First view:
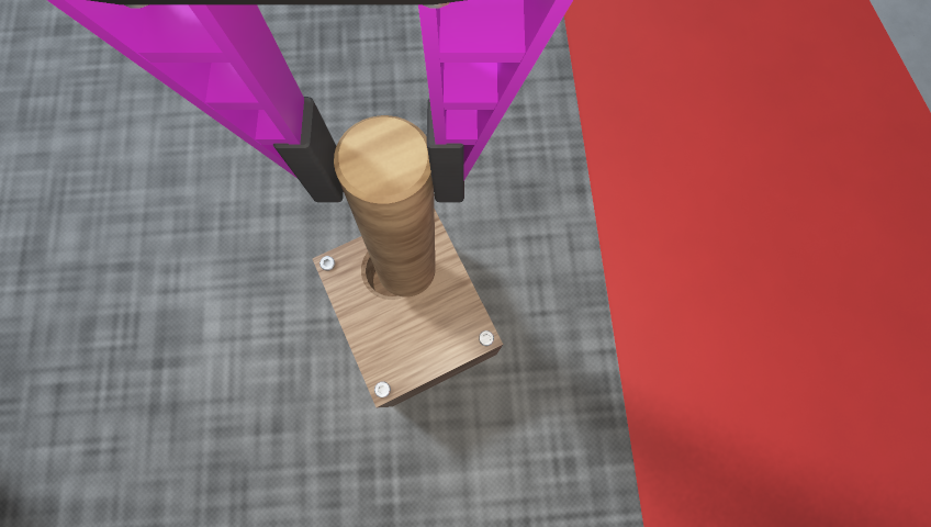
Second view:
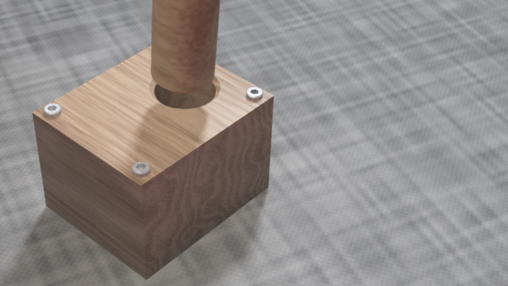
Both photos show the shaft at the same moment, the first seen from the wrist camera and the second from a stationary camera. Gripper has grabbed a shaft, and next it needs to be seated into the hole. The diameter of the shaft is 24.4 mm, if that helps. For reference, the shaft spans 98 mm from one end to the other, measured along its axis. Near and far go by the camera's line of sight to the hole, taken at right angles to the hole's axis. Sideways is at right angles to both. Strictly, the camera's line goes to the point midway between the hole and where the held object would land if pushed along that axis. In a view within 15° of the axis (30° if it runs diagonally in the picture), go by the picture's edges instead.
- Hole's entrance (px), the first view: (392, 268)
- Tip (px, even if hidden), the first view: (406, 269)
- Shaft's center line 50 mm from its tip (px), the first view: (397, 226)
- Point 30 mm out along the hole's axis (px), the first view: (382, 249)
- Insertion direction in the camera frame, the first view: [0.00, 0.26, 0.97]
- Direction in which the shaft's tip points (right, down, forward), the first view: [-0.05, 0.30, 0.95]
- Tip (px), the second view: (182, 75)
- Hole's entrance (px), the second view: (185, 87)
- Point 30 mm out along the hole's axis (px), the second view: (184, 23)
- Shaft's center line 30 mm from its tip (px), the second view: (185, 9)
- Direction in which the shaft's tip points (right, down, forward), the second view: [-0.09, 0.74, 0.67]
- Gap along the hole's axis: 12.1 mm
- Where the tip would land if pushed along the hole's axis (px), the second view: (183, 100)
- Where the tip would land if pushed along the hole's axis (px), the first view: (409, 276)
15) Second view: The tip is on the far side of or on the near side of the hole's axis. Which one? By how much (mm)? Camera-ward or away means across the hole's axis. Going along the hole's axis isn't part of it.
Near side, 8.6 mm
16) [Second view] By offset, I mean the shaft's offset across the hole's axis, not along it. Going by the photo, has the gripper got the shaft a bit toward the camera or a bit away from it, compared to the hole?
A bit toward the camera, 8.6 mm.
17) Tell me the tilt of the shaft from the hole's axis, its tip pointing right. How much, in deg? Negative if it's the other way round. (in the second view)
-3
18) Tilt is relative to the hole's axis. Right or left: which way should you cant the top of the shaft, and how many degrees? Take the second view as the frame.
Left, 3 degrees
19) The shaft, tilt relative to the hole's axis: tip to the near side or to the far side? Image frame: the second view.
Far side
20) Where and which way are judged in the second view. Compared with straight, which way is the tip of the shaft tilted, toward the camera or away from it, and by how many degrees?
Away from the camera, 2°
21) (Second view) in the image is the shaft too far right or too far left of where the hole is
too far left
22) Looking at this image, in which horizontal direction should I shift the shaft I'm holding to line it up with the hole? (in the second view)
To the right.
